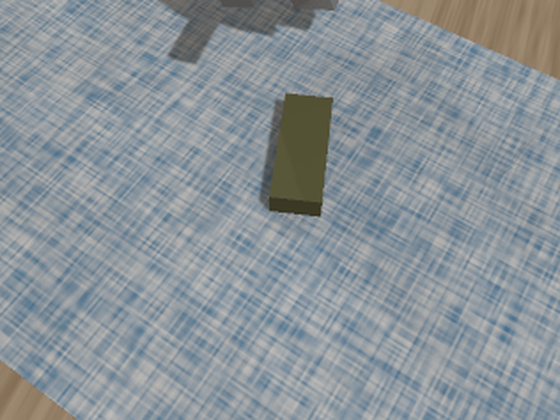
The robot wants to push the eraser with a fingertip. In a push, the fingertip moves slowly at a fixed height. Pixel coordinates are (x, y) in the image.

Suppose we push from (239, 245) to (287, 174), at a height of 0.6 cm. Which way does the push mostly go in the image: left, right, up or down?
up

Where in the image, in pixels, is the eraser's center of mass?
(302, 152)

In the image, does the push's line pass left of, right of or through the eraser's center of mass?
Through it

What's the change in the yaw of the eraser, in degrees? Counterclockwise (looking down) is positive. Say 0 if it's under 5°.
0
